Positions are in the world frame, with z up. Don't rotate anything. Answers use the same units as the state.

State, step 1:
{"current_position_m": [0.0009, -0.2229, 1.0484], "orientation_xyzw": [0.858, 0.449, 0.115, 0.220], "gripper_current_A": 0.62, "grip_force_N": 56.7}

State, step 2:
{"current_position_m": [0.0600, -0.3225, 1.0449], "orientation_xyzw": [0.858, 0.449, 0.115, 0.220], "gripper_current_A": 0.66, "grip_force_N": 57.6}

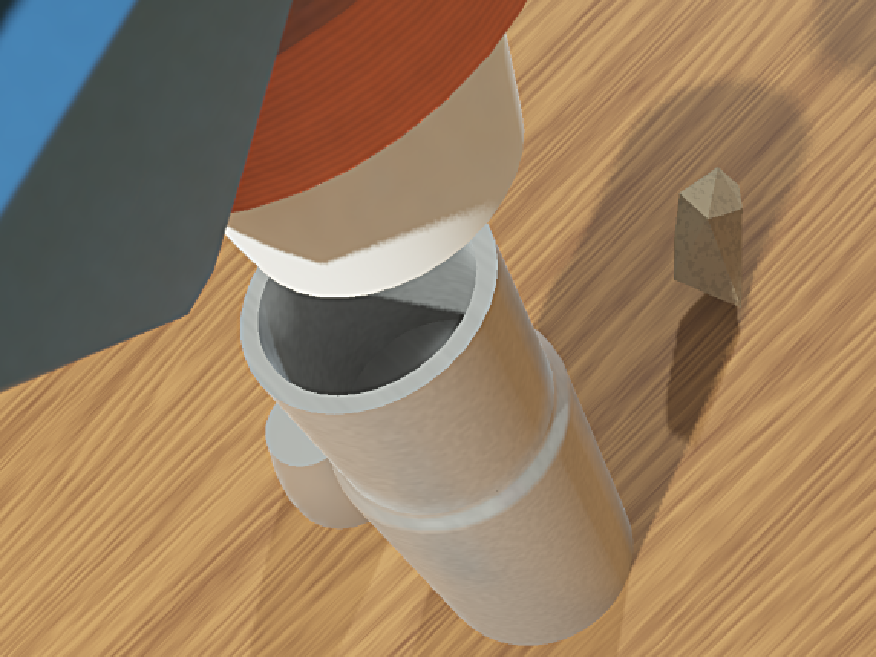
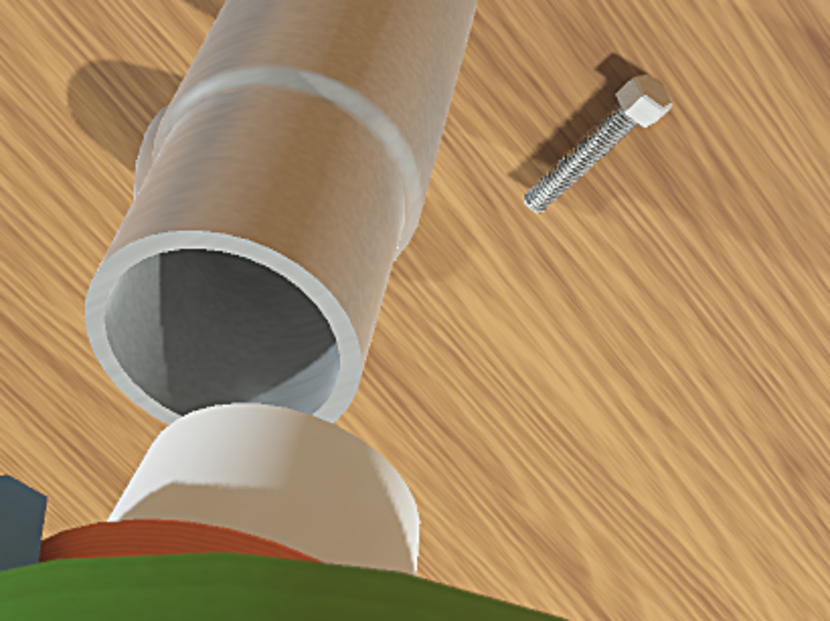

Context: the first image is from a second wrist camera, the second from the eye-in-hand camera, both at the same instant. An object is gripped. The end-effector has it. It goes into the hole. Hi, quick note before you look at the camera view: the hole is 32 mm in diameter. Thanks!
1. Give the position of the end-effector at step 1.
[0.0009, -0.2229, 1.0484]
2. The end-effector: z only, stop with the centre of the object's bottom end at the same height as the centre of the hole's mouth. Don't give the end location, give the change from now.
[0.0000, 0.0000, -0.0384]
